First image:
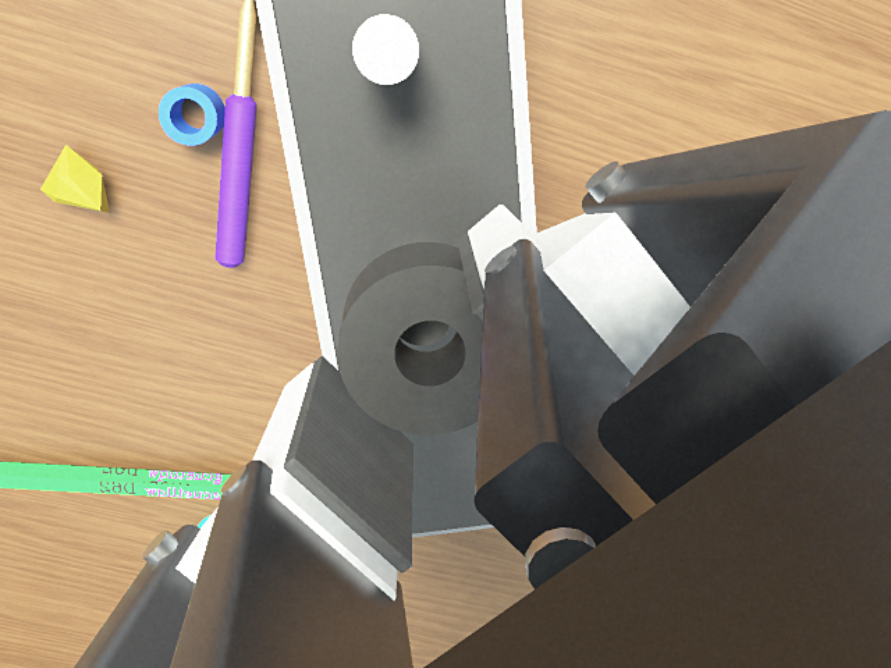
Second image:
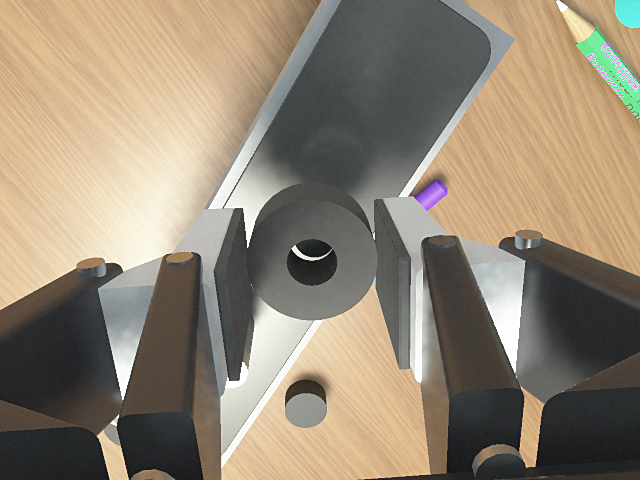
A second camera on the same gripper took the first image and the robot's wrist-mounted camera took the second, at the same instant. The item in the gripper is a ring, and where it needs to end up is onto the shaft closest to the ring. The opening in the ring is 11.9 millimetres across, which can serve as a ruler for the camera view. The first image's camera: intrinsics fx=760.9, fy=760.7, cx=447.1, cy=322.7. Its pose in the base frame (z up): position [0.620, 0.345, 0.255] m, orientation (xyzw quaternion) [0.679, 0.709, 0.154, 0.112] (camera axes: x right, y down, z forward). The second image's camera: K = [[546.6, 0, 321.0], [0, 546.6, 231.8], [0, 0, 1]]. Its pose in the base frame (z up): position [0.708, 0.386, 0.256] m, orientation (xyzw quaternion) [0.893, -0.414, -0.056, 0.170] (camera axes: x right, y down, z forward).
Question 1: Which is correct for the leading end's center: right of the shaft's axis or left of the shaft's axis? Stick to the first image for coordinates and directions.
Right

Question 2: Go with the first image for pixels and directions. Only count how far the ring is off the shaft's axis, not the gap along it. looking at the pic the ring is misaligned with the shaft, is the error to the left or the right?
to the right
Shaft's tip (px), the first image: [421, 319]
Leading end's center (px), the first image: [426, 322]
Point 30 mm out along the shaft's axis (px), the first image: [424, 392]
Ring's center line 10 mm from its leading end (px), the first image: [428, 342]
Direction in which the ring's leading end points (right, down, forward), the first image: [-0.07, -0.36, 0.93]
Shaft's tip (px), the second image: [314, 238]
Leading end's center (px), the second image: [311, 239]
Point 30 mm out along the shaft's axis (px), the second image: [319, 290]
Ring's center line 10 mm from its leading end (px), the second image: [312, 254]
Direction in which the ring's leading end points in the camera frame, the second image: [-0.02, -0.35, 0.94]
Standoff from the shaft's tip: 1.7 mm
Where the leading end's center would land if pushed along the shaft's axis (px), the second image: [311, 236]
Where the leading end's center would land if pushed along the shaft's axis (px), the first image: [426, 318]

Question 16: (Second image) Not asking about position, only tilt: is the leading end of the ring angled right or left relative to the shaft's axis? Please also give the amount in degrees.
1° right
